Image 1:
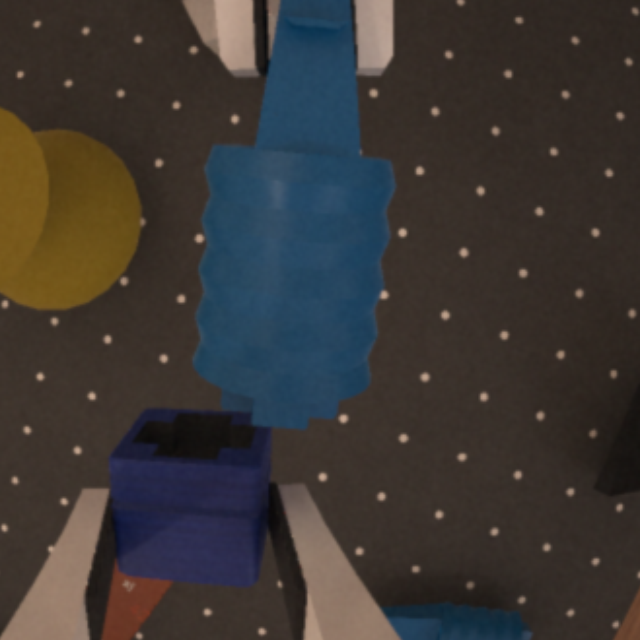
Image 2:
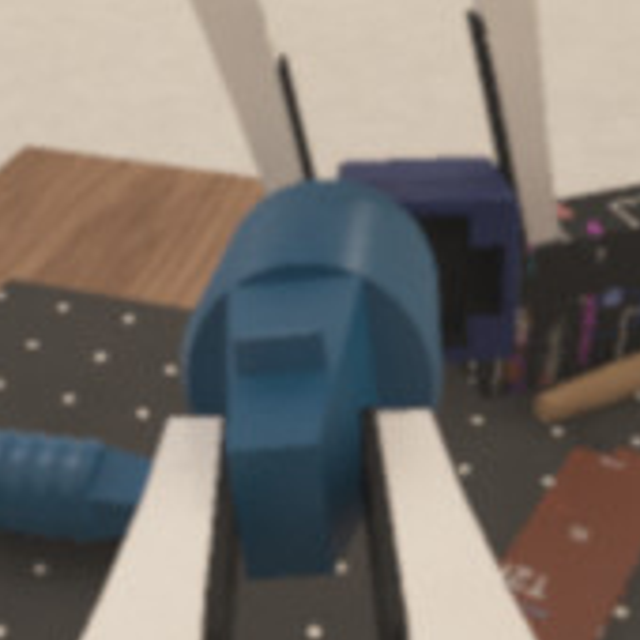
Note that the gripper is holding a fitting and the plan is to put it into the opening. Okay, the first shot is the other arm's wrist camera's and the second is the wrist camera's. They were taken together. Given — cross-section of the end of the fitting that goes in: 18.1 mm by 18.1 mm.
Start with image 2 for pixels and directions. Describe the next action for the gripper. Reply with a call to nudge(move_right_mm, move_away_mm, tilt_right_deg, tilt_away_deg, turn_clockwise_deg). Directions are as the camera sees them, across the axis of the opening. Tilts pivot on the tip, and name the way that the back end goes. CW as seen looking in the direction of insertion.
nudge(13.4, 7.9, 5, 4, 6)
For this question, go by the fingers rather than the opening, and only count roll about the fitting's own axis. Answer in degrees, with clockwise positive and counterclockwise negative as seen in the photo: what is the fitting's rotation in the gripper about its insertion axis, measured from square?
-5.4°
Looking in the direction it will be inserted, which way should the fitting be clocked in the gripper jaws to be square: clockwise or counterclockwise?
Clockwise
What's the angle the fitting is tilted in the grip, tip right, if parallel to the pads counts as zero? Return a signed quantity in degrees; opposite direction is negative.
5.5
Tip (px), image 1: [277, 404]
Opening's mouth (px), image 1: [195, 434]
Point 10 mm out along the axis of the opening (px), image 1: [194, 380]
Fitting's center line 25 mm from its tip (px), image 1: [293, 251]
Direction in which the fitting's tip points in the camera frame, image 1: [-0.05, 0.95, 0.31]
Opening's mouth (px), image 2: [432, 283]
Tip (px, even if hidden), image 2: [331, 273]
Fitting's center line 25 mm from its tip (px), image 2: [318, 336]
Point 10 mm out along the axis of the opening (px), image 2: [440, 309]
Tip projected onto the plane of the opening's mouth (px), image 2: [329, 253]
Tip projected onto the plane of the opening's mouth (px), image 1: [276, 449]
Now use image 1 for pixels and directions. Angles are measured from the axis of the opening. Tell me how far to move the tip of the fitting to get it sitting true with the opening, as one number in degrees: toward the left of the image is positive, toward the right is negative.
-5.0°
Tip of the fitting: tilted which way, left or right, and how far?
5.0° to the left
